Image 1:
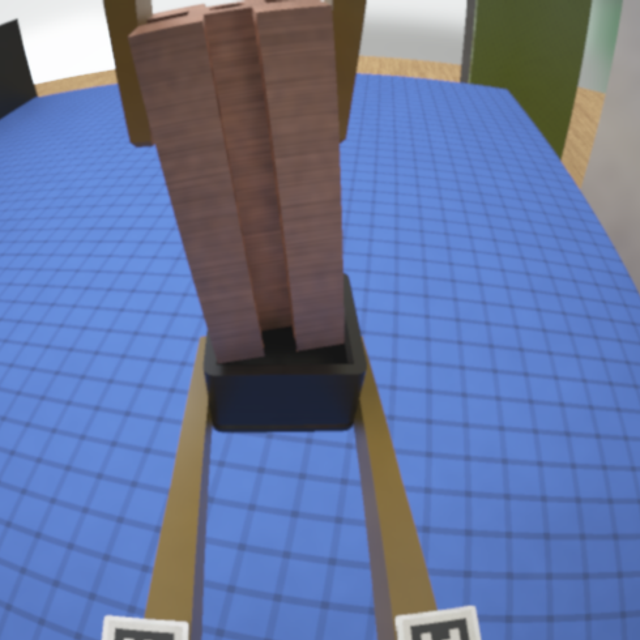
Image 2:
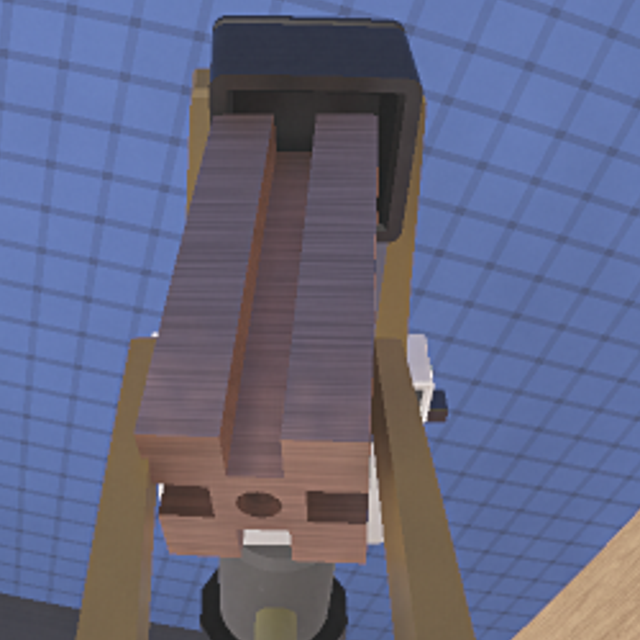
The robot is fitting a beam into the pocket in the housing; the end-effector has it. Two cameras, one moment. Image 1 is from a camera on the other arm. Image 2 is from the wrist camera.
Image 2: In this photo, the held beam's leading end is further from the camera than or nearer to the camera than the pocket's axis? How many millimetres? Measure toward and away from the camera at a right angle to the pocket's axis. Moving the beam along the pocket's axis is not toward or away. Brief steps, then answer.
Image 2: tip at (299, 180), pocket at (311, 163)
Image 1: tip at (273, 309), pocket at (283, 317)
Let g be the gap along the axis, d the offset away from image 2's camera, and s the offset to the right in image 2
s ≈ -2.8 mm
In image 2 it looks 2.9 mm out along the axis: 0.58 g + 0.82 d + 0.01 s = 2.9
In image 1 it looks 1.7 mm out along the axis: 0.73 g - 0.67 d + 0.12 s = 1.7
Solving: g = 3.7 mm, d = 1.0 mm
Final answer: further, 1.0 mm

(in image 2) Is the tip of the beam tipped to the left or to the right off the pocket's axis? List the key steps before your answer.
Tip at (299, 180)
50 mm back along its center line: (274, 376)
If it were straight, that would be at (314, 375)
The difference has a component of 39.4 px to the left
At about 6.52 px/mm, that's 39.4 / 6.52 = 6.0 mm
Its back end leans asin(6.0 / 50) = 7° that way, so its tip points to the right
Final answer: right

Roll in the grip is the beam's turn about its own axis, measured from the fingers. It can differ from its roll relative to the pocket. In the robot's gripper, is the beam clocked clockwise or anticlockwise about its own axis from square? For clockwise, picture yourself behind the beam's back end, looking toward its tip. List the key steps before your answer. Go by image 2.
Across its tip, its midline runs from (221, 180) to (377, 181)
Square in the fingers, that would run from (221, 173) to (376, 187)
So it's rolled about 6° anticlockwise
Final answer: anticlockwise

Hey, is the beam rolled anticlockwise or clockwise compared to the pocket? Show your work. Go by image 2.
Across its tip, its midline runs from (221, 180) to (377, 181)
Matched to the pocket, that would run from (221, 173) to (376, 187)
So it's rolled about 6° anticlockwise
Final answer: anticlockwise
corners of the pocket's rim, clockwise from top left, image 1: (228, 280), (335, 280), (348, 360), (221, 361)
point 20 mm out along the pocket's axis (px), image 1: (285, 255)
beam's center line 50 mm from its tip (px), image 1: (244, 123)
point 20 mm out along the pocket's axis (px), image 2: (318, 228)
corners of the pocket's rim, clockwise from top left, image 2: (232, 95), (399, 98), (381, 226), (232, 224)
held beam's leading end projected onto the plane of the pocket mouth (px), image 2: (298, 169)
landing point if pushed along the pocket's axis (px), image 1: (273, 320)

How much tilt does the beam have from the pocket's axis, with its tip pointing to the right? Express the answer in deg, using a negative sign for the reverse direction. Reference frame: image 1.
7

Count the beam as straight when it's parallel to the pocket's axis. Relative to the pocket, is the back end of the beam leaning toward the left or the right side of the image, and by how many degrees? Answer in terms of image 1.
Toward the left side, 7 degrees
